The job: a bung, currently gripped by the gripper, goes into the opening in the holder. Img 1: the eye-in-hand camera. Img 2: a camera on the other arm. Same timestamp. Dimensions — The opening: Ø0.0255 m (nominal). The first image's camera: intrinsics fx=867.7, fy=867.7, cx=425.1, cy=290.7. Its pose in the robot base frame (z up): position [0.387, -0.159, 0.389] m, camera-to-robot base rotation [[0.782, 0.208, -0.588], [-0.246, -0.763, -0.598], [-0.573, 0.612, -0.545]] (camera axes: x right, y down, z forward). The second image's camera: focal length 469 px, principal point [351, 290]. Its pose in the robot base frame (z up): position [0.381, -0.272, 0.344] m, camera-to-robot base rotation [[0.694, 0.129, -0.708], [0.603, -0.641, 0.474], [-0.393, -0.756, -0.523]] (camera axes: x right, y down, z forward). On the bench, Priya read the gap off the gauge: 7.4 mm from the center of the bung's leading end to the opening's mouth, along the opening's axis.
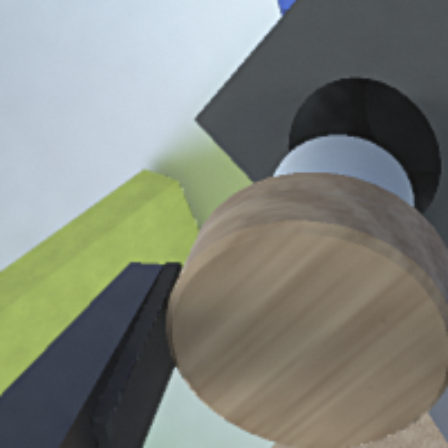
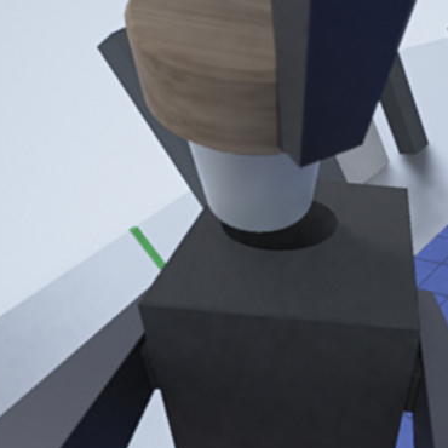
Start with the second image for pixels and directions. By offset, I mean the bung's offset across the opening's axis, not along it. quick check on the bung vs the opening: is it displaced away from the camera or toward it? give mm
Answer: toward the camera, 1.8 mm
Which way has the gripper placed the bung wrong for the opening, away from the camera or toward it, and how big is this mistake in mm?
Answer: Toward the camera, 1.8 mm.
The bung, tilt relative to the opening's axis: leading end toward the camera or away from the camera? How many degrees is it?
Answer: away, 18.1°
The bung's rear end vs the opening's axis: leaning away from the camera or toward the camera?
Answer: toward
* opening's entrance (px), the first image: [363, 159]
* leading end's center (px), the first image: [342, 200]
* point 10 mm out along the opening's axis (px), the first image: [339, 178]
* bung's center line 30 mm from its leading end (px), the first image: [317, 319]
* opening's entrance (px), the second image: [280, 220]
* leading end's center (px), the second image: [260, 192]
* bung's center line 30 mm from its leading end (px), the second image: [252, 49]
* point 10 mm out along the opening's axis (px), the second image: [279, 177]
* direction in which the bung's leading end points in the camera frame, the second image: [-0.12, 0.57, 0.81]
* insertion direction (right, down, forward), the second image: [-0.07, 0.80, 0.60]
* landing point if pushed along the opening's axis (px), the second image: [262, 224]
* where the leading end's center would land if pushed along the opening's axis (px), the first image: [359, 185]
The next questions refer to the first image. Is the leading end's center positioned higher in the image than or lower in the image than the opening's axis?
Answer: lower
